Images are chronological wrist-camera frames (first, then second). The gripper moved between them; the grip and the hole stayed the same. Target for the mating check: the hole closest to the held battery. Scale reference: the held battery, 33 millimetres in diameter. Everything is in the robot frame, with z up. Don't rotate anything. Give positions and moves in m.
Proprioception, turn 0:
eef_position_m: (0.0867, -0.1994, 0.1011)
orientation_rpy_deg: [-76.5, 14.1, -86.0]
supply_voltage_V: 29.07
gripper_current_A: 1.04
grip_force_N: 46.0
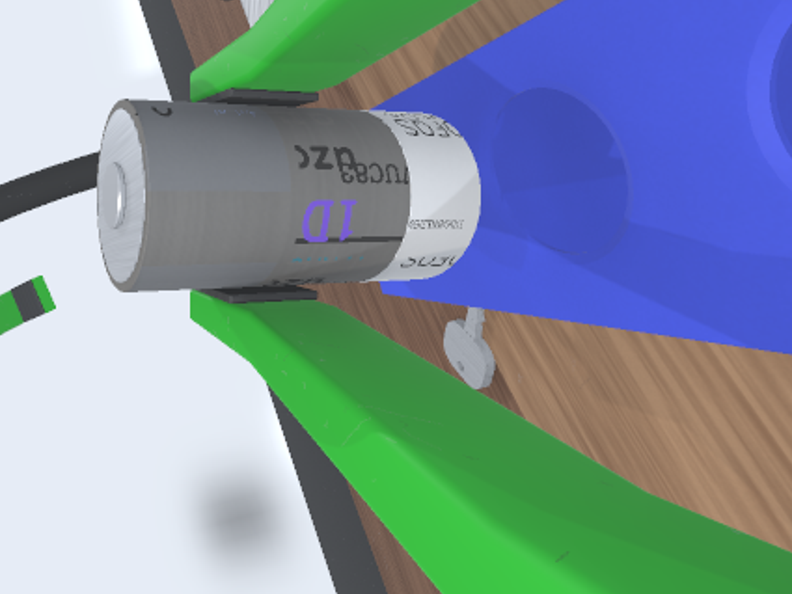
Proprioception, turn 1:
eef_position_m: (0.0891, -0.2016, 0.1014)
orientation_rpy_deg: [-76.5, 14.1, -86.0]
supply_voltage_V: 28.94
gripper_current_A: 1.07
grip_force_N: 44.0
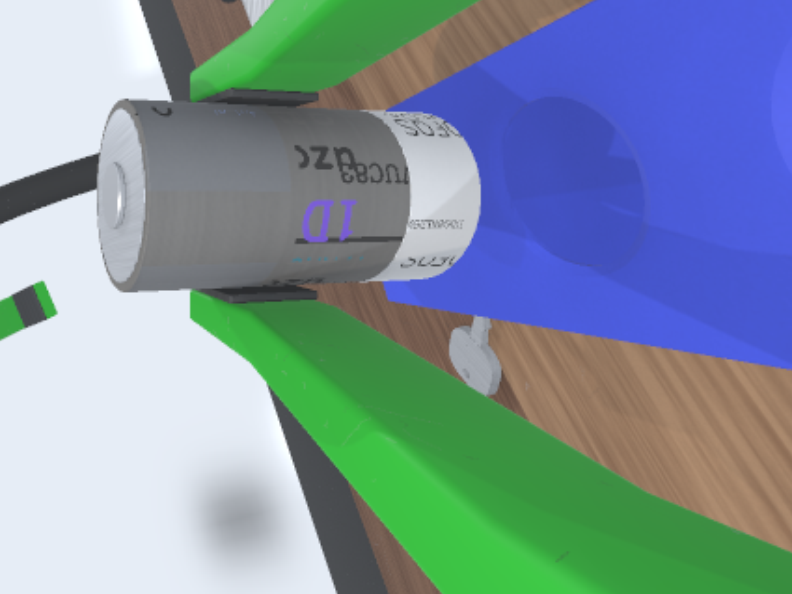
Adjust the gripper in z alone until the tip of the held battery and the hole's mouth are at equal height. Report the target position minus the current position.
(0.0000, 0.0000, -0.0302)
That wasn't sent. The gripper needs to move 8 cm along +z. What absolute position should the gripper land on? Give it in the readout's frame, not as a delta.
(0.0891, -0.2016, 0.1814)
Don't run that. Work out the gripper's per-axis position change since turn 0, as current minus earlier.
(0.0024, -0.0022, 0.0003)
